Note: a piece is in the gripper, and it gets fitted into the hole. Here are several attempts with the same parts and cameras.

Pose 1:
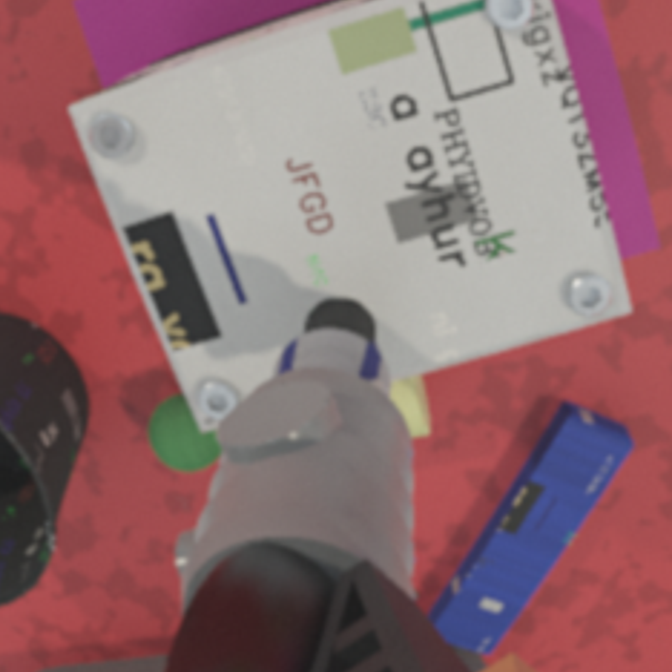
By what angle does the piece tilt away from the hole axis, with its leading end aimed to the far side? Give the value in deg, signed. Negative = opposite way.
0
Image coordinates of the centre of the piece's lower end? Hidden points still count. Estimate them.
[340, 330]
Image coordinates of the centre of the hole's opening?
[340, 330]
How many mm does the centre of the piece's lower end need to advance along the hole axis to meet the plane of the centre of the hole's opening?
0 mm

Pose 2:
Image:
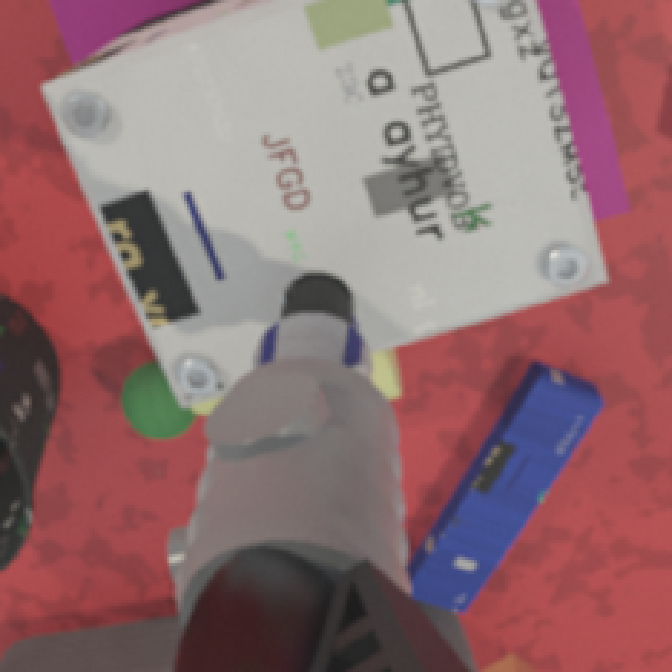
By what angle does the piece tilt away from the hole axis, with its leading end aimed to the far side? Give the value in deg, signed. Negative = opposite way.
0
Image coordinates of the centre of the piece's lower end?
[318, 309]
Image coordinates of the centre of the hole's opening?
[318, 304]
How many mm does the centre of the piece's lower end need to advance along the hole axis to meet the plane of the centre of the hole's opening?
2 mm

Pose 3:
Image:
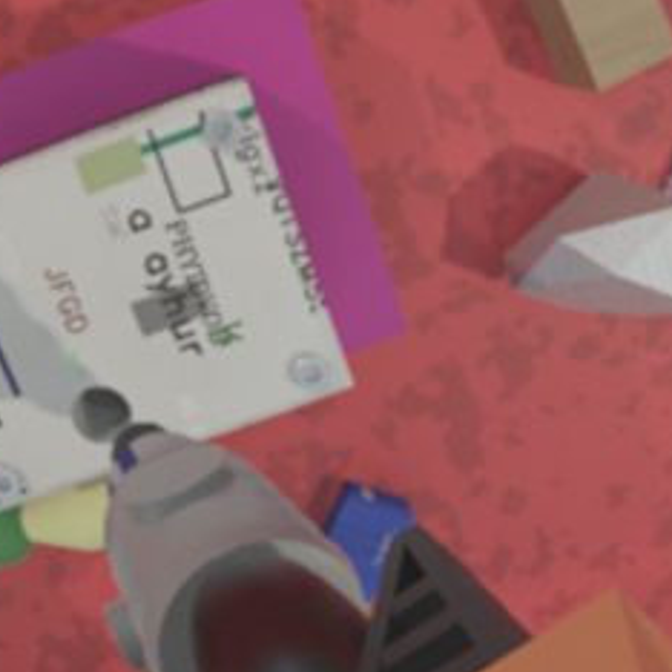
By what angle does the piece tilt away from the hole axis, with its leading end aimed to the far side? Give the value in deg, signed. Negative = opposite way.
12
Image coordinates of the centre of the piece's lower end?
[143, 454]
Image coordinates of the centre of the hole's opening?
[101, 415]
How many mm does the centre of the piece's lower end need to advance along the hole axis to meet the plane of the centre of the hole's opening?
17 mm

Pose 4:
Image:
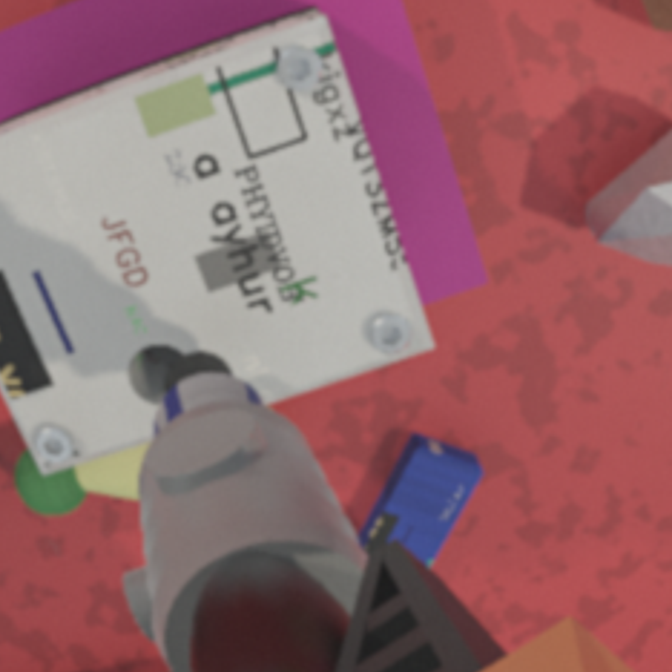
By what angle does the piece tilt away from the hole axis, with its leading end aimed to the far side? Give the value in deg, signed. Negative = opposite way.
6
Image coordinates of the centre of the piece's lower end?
[199, 382]
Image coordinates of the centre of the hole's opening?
[161, 375]
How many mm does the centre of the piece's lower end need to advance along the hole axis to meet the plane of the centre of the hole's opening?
7 mm
